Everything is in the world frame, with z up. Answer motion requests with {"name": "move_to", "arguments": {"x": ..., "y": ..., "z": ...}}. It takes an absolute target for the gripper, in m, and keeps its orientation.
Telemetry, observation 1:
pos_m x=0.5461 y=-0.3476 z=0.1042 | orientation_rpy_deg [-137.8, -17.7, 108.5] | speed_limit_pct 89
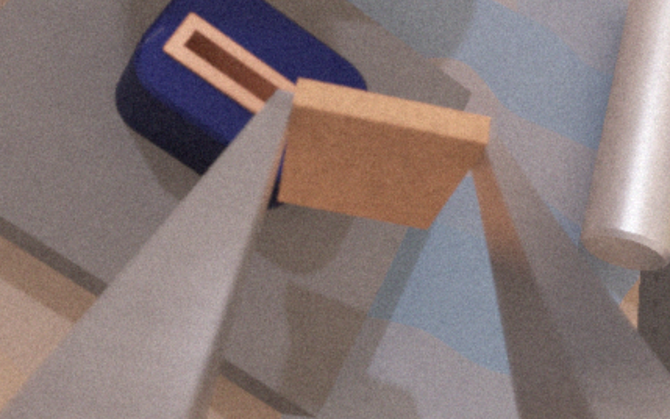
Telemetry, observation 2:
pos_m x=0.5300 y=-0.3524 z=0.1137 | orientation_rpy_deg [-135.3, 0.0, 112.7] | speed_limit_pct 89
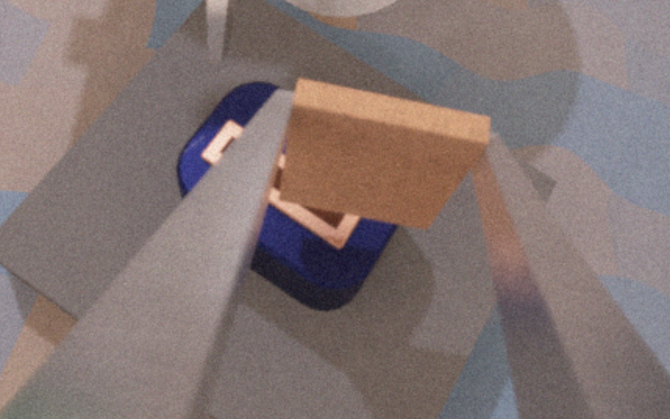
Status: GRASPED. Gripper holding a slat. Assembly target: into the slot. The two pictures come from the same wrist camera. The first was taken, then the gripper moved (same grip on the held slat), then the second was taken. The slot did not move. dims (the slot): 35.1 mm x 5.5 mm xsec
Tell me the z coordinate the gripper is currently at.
0.1137

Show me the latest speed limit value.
89%
